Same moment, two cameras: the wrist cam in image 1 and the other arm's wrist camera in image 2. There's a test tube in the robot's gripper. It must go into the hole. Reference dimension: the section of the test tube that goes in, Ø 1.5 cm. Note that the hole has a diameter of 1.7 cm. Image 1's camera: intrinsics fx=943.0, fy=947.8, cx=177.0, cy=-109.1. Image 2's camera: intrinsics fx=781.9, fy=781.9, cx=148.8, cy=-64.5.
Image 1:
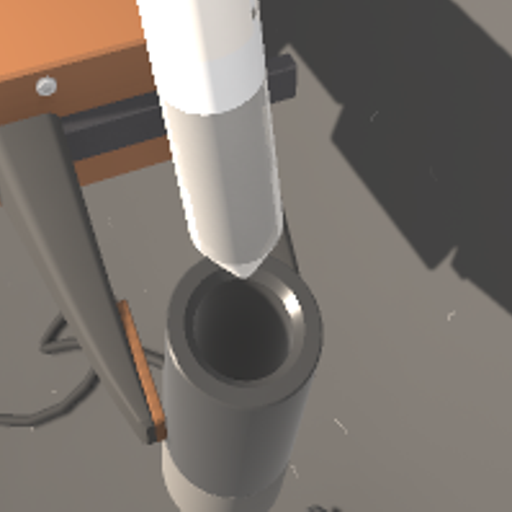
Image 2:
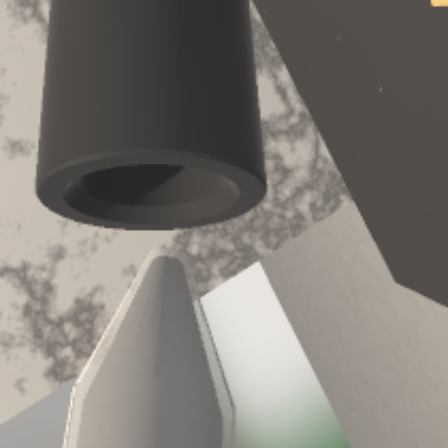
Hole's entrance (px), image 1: x=244, y=323
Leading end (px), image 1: x=243, y=267
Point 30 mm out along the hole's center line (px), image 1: x=257, y=235
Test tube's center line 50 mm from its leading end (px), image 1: x=209, y=66
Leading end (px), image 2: x=168, y=254
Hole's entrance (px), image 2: x=151, y=196
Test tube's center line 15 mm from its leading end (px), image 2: x=151, y=421
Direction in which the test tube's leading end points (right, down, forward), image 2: [0.11, -0.71, 0.69]
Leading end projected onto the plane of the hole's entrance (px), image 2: x=166, y=179
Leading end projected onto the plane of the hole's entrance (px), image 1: x=240, y=288

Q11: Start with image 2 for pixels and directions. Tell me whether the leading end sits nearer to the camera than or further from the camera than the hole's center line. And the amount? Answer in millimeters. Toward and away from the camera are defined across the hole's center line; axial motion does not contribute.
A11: Nearer, 6 mm

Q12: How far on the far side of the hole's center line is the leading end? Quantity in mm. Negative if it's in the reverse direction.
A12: -6

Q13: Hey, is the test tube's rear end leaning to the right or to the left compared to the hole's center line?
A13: Left

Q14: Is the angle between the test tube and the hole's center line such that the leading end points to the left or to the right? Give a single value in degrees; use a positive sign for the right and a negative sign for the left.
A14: 6.8

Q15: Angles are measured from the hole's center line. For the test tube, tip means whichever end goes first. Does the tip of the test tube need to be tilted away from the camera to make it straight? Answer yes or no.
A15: no

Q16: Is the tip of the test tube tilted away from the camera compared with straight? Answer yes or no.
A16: yes

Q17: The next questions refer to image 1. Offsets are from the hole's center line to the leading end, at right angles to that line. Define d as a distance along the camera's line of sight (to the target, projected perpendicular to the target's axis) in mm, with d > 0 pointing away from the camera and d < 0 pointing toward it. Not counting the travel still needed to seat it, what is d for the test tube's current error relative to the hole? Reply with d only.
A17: 6

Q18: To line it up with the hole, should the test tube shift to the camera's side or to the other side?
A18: the camera's side
